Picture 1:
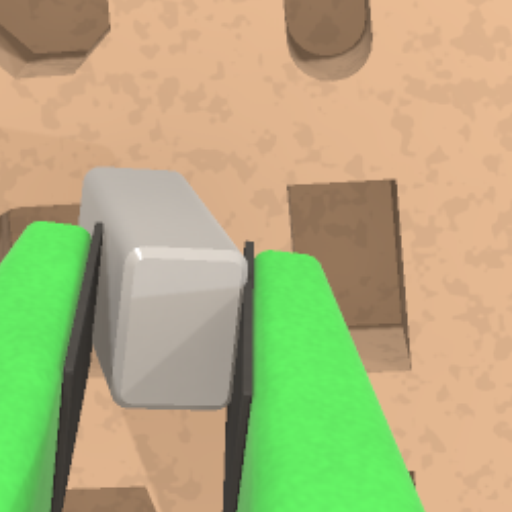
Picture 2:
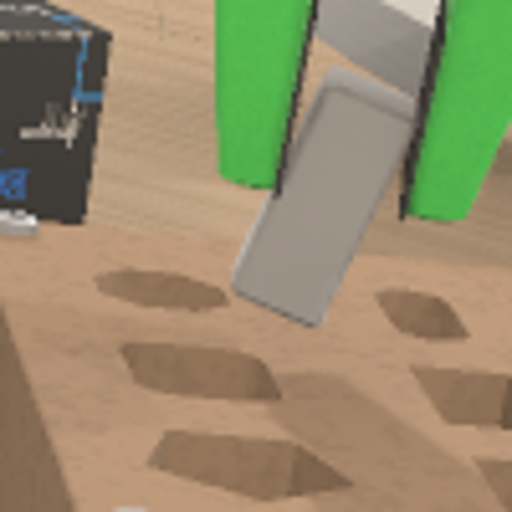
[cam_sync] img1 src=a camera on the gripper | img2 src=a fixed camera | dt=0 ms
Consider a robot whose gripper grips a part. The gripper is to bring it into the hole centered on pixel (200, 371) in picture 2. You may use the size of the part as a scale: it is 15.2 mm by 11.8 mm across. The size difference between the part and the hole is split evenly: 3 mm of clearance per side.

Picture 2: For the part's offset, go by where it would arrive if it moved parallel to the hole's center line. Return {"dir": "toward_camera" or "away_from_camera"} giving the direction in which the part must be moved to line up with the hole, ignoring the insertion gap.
{"dir": "toward_camera"}
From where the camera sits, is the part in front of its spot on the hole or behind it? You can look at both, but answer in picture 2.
behind
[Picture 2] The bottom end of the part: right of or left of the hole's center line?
Right
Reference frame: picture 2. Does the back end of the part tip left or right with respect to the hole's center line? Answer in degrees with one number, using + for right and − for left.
16
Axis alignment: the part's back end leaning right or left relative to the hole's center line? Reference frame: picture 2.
Right
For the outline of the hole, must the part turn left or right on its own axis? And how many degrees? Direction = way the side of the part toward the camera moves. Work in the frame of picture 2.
Right, 12°
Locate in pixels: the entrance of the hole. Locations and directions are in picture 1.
[64, 292]
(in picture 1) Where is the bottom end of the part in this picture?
[128, 233]
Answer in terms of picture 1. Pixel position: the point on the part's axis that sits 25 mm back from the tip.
[174, 319]
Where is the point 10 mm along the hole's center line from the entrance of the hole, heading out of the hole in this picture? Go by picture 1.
[50, 327]
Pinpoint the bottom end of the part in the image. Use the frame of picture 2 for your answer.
[273, 300]
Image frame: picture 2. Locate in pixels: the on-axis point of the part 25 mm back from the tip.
[363, 114]
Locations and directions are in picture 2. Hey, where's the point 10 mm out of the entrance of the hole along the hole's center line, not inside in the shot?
[213, 292]
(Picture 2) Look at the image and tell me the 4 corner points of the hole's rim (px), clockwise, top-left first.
[115, 338], [259, 352], [288, 406], [138, 392]
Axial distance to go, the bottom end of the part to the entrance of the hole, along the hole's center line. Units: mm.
7.2 mm
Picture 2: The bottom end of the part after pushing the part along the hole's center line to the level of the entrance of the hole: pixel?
[264, 356]
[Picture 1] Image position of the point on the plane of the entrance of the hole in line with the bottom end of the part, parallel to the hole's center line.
[135, 212]
